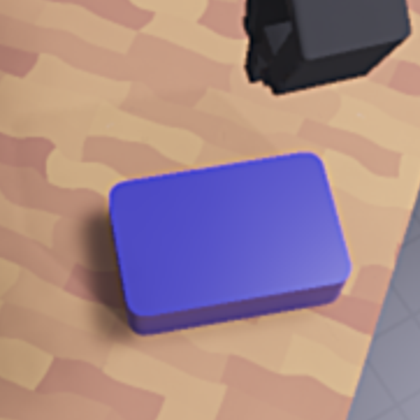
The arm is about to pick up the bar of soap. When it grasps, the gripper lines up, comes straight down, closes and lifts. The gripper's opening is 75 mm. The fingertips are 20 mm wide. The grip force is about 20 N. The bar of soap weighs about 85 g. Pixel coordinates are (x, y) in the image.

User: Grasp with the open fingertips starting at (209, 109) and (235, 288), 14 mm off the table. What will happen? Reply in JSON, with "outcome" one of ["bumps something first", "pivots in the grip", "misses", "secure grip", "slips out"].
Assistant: {"outcome": "bumps something first"}
